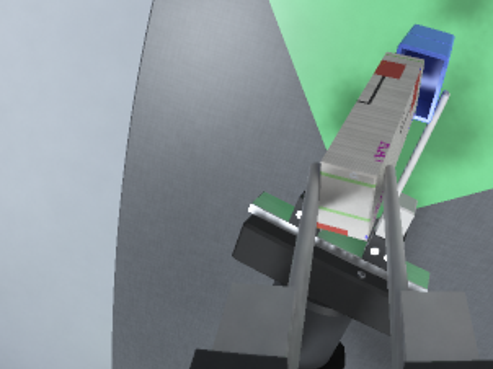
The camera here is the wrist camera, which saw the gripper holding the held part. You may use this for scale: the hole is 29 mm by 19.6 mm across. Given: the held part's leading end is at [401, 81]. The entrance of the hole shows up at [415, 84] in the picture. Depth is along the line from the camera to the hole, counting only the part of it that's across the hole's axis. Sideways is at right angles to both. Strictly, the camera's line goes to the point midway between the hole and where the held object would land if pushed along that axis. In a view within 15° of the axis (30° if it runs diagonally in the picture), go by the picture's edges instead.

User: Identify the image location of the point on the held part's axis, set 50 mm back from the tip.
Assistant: [375, 138]
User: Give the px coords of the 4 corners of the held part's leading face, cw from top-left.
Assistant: [388, 52], [423, 60], [414, 109], [381, 102]
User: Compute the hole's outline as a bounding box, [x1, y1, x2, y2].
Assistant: [386, 48, 444, 119]
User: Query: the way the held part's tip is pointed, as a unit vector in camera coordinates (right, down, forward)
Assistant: [0.27, -0.53, 0.80]
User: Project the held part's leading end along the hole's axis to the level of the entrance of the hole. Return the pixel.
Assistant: [402, 79]
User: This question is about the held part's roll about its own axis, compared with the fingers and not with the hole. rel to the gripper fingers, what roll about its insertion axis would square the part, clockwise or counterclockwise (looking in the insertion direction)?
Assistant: counterclockwise
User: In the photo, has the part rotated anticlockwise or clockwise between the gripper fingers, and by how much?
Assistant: It has rotated 4° clockwise between the fingers.
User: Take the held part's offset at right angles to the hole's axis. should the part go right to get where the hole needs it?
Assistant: yes
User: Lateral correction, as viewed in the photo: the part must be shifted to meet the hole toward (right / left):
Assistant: Right
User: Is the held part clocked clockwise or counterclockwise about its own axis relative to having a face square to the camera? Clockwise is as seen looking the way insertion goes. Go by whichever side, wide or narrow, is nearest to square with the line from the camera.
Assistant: Counterclockwise
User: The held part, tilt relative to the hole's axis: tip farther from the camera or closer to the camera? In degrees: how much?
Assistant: Closer, 9 deg
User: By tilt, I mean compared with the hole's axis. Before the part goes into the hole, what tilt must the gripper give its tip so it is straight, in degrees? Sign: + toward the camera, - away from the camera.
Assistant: -9°
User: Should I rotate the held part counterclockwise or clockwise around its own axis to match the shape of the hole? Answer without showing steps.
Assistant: Clockwise
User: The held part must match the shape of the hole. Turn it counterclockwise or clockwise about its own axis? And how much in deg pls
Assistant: Clockwise, 5 deg
